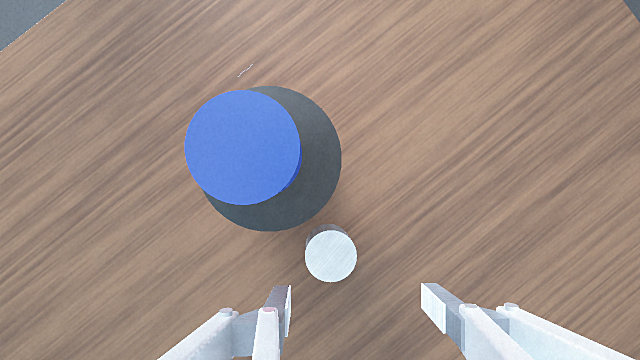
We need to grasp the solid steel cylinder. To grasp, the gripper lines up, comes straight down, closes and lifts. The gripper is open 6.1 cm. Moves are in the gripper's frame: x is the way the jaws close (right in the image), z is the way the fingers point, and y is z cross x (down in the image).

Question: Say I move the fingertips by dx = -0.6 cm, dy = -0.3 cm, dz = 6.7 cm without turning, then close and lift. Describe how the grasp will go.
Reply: The fingers miss it, and close on air.

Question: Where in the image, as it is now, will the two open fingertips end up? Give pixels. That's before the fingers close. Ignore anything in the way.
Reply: (287, 256) and (377, 255)

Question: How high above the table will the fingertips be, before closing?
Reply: 3.8 cm

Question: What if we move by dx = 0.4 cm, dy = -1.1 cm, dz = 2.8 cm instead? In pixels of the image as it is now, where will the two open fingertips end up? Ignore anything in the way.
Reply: (301, 258) and (411, 257)
